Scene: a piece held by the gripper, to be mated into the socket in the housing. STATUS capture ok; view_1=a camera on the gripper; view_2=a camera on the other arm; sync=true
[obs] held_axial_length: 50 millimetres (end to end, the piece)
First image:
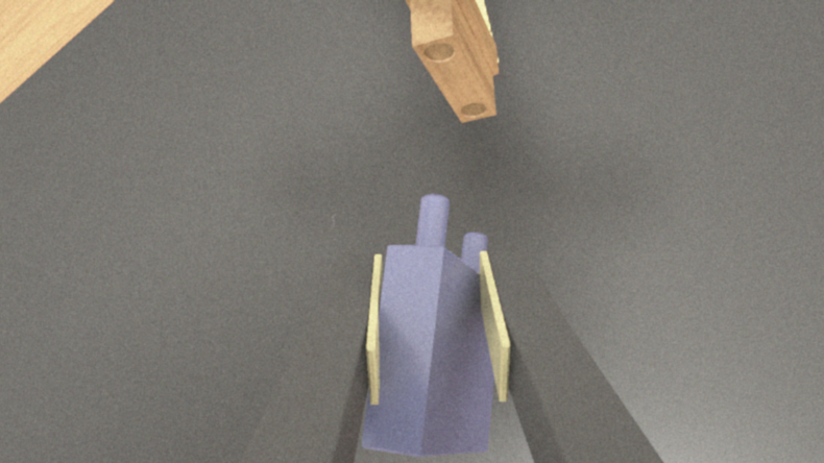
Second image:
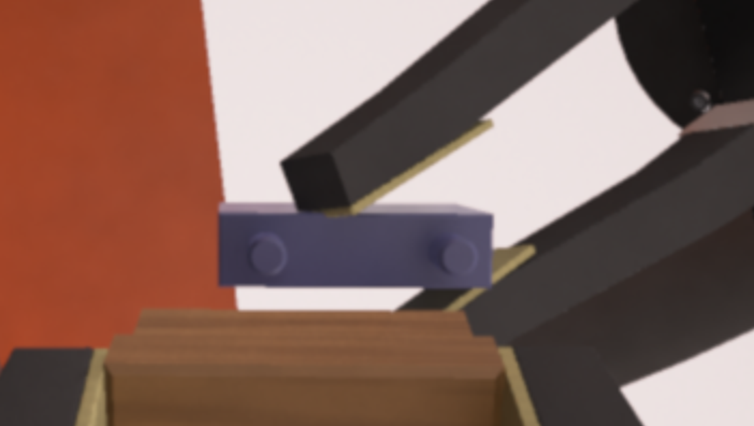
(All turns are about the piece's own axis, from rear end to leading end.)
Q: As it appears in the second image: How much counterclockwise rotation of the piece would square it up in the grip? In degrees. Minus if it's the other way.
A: 22

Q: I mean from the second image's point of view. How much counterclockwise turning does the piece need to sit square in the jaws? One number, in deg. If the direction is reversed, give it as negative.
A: 22

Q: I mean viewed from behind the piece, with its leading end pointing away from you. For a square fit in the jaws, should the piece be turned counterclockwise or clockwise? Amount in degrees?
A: Clockwise, 22°
